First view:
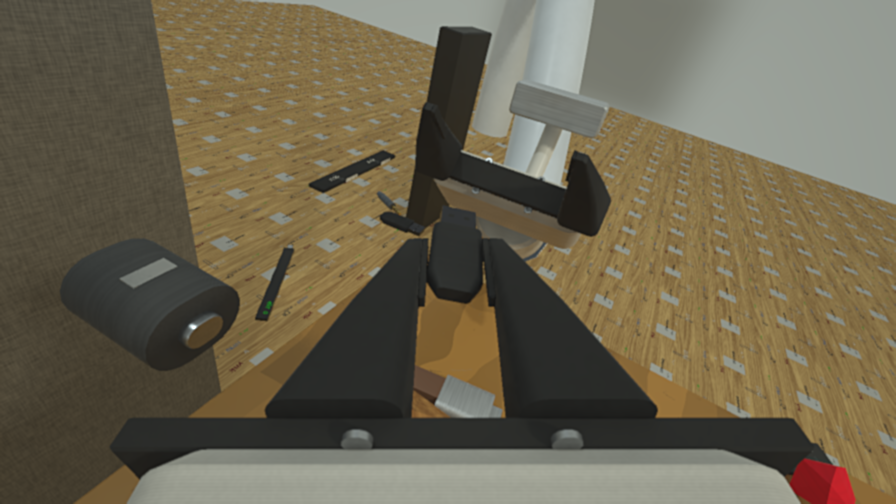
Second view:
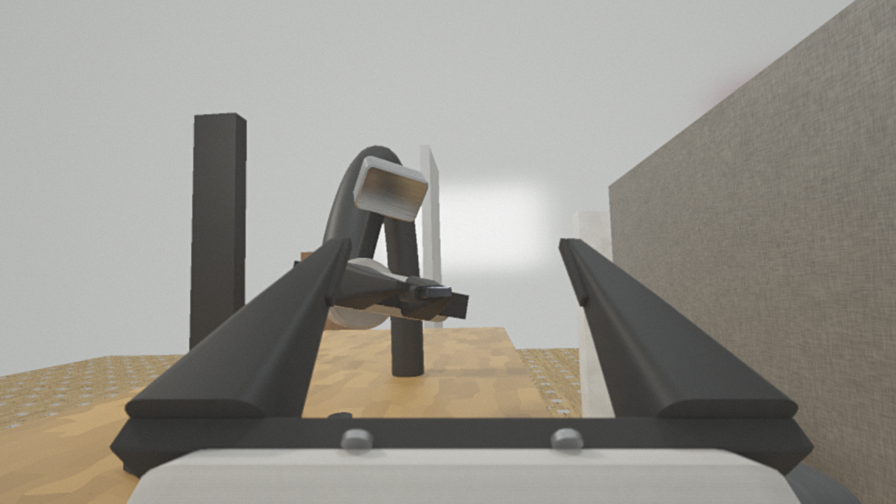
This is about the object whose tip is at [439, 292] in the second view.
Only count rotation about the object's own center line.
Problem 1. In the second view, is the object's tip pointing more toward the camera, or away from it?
Toward
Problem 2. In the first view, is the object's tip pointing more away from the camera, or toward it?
Away
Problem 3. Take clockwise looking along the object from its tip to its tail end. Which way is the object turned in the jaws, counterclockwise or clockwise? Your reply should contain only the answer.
Counterclockwise
